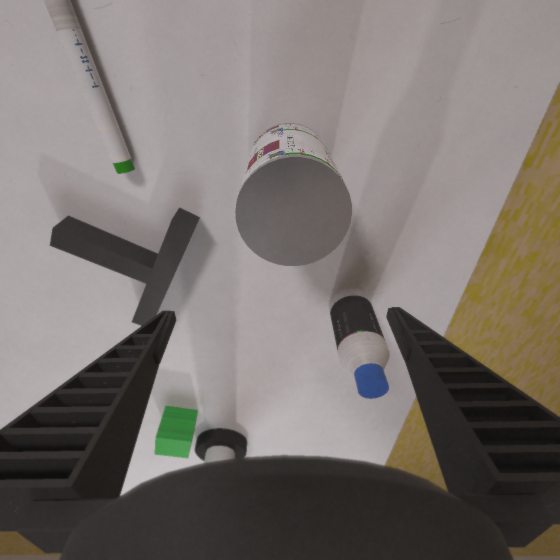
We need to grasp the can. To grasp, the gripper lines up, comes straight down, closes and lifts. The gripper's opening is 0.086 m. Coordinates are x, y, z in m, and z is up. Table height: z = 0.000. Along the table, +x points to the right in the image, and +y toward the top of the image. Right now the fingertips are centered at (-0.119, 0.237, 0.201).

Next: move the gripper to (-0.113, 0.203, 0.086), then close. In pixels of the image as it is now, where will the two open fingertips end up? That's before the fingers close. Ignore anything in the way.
(231, 247) and (344, 246)

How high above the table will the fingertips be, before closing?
0.086 m

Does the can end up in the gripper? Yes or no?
No

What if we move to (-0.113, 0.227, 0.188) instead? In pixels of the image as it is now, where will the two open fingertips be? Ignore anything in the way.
(199, 312) and (387, 309)

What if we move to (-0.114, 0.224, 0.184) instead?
(200, 312) and (381, 309)
